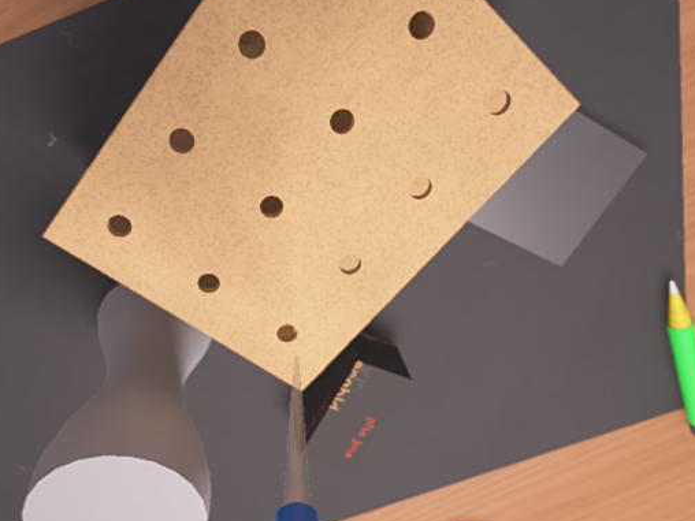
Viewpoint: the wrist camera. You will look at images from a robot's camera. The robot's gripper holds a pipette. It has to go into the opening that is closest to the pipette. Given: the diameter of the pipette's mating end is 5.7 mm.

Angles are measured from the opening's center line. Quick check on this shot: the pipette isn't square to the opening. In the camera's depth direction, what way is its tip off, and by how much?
Away from the camera, 2°
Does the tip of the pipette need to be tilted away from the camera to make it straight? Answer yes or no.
no
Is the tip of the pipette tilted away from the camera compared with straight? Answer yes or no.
yes
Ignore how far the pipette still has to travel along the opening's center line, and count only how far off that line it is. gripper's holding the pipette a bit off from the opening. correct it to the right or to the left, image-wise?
to the left
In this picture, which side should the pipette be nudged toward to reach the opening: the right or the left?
It should be nudged toward the left.
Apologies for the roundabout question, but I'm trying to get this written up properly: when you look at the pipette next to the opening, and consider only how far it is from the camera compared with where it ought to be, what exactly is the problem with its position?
It's too close to the camera
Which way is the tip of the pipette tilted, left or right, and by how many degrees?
Right, 6 degrees
